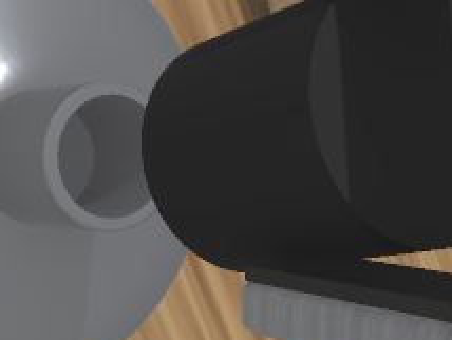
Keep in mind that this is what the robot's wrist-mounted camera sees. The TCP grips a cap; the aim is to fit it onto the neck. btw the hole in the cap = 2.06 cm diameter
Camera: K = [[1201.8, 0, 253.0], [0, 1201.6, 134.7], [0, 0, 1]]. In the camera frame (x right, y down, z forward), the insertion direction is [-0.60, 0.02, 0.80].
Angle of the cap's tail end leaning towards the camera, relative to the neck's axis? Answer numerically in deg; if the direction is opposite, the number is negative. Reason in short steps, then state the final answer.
If it were straight, the cap would be seen about 36° from end-on
It's seen about 36° from end-on
Its tail end leans 36 - 36 = 0°
So: 0
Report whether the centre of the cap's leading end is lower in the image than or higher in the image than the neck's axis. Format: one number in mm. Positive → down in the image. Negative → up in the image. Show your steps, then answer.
Leading end at [242, 154], neck at [113, 156]
Gap along the axis ≈ 27.1 mm
Pushed straight on, it lands at [112, 155]
Its miss has a component of 1.1 px up in the image
Scale that way ≈ 8.13 px/mm
Offset = 1.1 / 8.13 = 0.1 mm
So: -0.1
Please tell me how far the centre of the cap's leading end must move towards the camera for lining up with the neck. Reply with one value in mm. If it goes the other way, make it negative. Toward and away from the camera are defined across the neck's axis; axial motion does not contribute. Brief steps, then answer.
Leading end at [242, 154], neck at [113, 156]
Gap along the axis ≈ 27.1 mm
Pushed straight on, it lands at [112, 155]
Its miss has a component of 1.1 px closer to the camera
Scale that way ≈ 7.1 px/mm
Offset = 1.1 / 7.1 = 0.2 mm
So: -0.2
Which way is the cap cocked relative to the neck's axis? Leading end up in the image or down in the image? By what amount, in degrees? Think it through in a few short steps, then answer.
Leading end at [242, 154]
20 mm back along its center line: [367, 121]
If it were straight, that would be at [371, 153]
The difference has a component of 31.8 px up in the image
At about 10.93 px/mm, that's 31.8 / 10.93 = 2.9 mm
Its tail end leans asin(2.9 / 20) = 8° that way, so its leading end points down in the image
So: 8 deg down
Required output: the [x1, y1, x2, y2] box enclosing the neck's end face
[44, 80, 176, 232]
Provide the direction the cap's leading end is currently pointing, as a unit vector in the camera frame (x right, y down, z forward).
[-0.58, 0.16, 0.80]
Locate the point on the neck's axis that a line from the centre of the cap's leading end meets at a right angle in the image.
[243, 155]
